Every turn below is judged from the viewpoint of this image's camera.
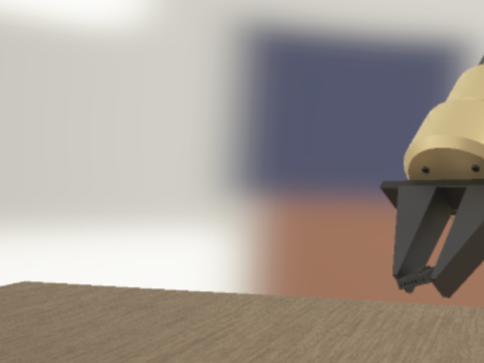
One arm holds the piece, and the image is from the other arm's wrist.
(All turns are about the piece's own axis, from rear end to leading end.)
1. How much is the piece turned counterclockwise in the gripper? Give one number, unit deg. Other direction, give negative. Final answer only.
15

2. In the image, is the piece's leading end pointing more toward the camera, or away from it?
Toward

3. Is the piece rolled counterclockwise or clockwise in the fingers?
Counterclockwise
